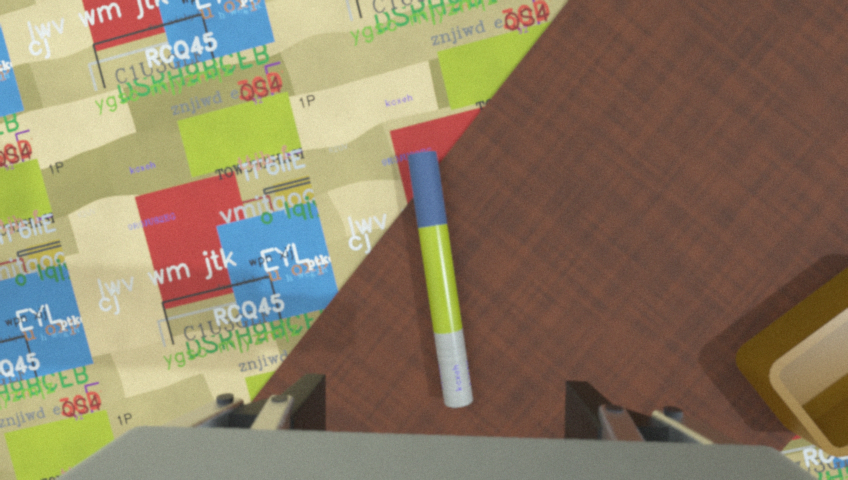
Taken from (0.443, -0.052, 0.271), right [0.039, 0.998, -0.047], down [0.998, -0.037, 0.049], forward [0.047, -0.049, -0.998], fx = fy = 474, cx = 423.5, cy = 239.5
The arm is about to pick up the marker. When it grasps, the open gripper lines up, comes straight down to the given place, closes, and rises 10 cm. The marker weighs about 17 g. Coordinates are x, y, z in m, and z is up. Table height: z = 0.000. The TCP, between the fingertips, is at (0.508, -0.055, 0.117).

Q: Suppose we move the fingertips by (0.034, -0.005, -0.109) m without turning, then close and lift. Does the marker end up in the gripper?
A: Yes
